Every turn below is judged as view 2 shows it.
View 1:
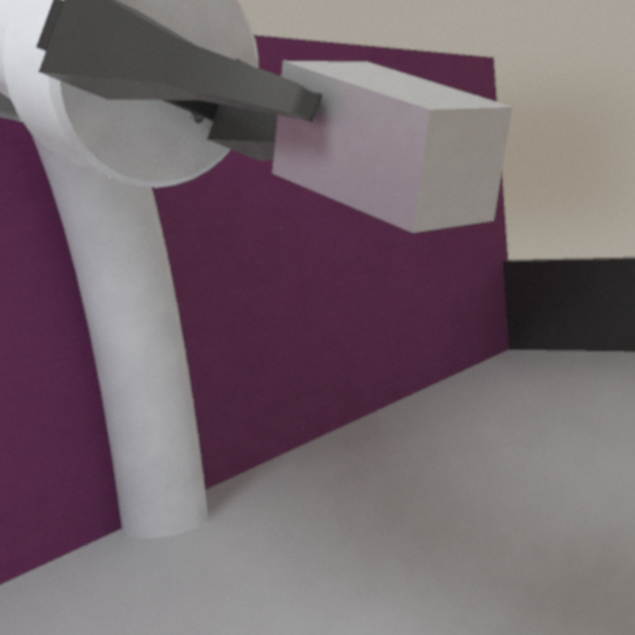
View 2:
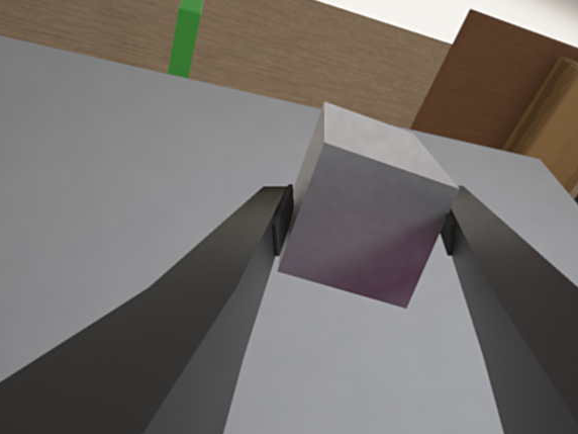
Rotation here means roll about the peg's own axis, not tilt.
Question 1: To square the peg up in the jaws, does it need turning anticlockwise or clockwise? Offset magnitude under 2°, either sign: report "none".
anticlockwise

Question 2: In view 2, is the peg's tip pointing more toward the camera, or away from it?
away
